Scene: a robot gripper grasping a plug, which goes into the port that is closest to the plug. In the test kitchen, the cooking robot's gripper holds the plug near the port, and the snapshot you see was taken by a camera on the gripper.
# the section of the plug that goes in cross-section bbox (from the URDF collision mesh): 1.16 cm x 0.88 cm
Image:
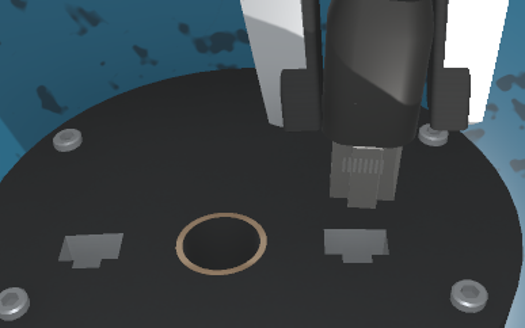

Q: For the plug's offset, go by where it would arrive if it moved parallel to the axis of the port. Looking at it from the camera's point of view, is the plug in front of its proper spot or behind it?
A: behind
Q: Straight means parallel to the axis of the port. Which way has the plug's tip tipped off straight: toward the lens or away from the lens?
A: Away from the lens, by 7°.
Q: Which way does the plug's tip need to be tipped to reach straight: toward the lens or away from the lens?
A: Toward the lens, by 7°.
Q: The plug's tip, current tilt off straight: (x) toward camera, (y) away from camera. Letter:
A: y
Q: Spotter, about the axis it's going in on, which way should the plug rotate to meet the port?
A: Counterclockwise
